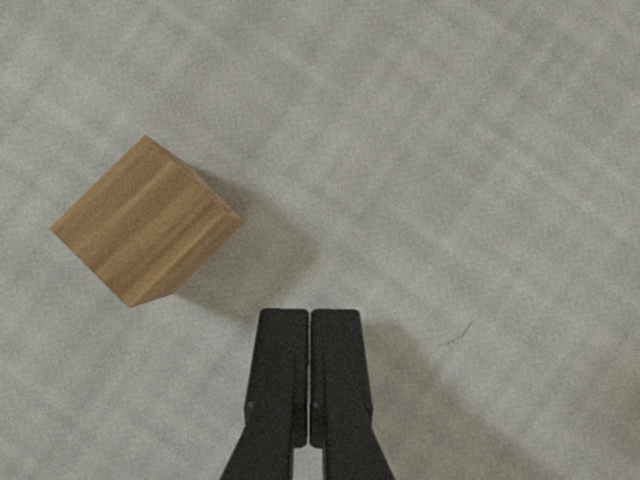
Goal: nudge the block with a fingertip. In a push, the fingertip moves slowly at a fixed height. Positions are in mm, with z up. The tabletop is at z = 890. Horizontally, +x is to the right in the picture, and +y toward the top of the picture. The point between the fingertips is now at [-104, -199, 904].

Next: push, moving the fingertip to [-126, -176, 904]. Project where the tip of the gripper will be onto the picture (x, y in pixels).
[210, 223]

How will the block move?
It slides, and turns counterclockwise by about 25° (seen from above).
